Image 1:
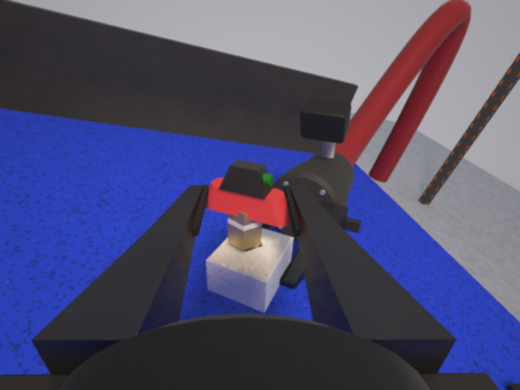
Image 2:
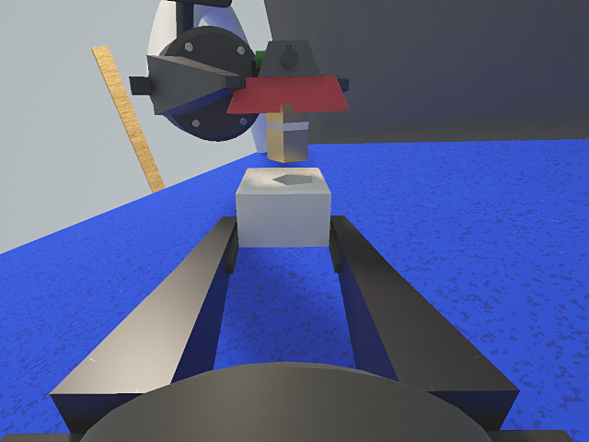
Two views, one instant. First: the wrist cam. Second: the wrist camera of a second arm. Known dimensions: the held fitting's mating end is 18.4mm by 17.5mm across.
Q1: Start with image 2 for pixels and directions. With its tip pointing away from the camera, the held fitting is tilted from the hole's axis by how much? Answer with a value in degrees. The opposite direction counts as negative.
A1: 1
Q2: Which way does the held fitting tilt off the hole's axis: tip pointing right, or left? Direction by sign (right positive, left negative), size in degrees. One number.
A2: 1
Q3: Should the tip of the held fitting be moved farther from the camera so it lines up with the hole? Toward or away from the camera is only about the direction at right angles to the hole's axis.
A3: No
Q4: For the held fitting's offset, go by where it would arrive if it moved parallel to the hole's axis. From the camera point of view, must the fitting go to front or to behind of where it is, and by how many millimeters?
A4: To front, 8.4 mm
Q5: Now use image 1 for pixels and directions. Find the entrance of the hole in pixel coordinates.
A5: x=248, y=241
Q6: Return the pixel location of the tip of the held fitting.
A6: x=244, y=240
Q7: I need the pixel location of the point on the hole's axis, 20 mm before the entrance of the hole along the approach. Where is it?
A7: x=248, y=213
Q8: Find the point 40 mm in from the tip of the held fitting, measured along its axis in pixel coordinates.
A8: x=247, y=175
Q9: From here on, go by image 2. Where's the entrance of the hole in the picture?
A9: x=293, y=179
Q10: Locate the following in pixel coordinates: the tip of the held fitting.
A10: x=289, y=158
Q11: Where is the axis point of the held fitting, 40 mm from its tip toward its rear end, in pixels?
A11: x=287, y=58
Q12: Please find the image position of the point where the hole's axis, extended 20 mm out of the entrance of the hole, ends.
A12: x=294, y=131
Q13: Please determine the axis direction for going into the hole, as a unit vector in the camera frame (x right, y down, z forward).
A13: [0.01, 0.92, 0.38]
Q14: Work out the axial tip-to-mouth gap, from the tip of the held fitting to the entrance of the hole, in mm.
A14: 7.4 mm
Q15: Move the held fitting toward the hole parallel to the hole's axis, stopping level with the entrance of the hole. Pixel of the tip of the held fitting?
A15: x=289, y=174
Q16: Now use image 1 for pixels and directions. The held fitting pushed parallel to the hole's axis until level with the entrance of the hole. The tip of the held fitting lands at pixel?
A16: x=244, y=250
